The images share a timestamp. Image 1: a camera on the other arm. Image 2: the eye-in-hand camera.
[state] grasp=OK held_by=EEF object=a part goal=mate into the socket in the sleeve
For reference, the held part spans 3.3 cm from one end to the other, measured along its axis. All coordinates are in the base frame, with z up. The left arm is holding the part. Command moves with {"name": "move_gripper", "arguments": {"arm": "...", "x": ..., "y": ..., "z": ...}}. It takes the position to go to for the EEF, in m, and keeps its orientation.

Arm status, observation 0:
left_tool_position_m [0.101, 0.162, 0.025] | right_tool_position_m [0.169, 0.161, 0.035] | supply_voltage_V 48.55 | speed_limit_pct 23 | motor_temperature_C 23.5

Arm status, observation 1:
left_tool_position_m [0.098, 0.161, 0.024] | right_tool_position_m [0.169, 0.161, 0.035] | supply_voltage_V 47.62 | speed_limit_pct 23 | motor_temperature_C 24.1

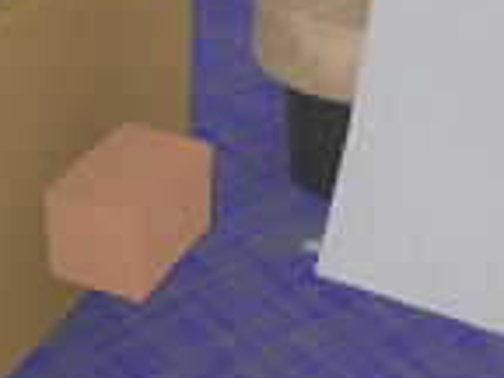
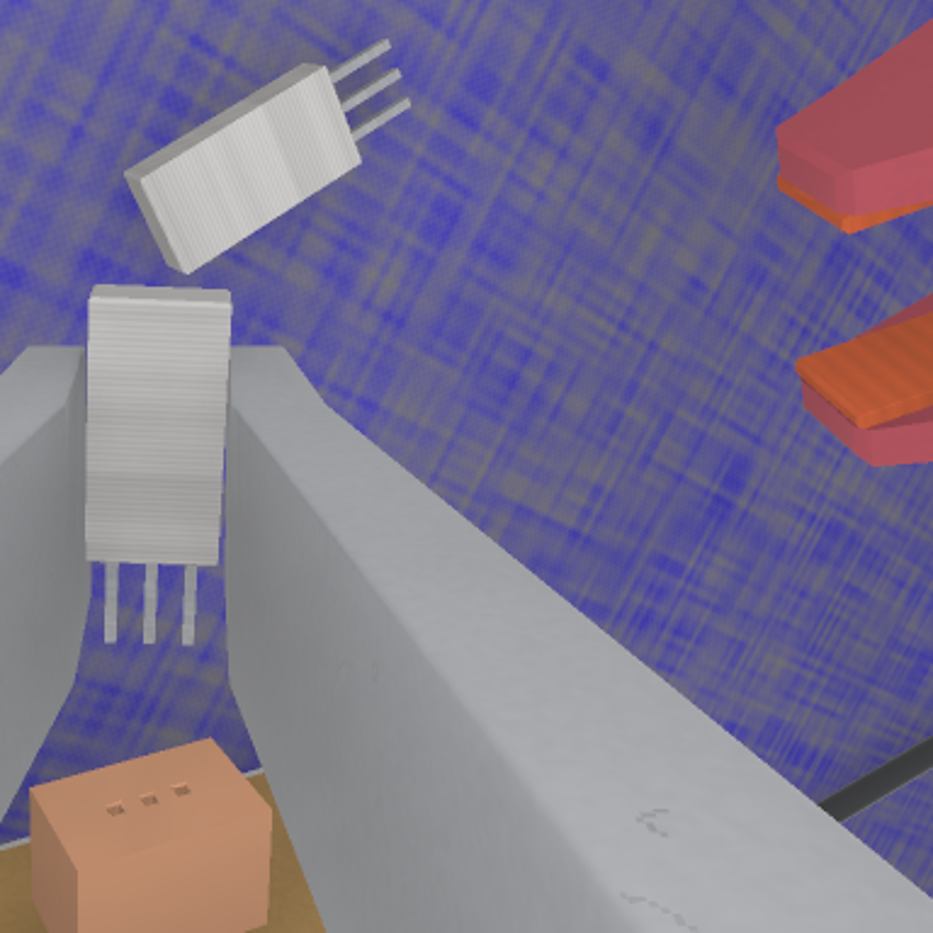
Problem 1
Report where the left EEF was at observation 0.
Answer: [0.101, 0.162, 0.025]
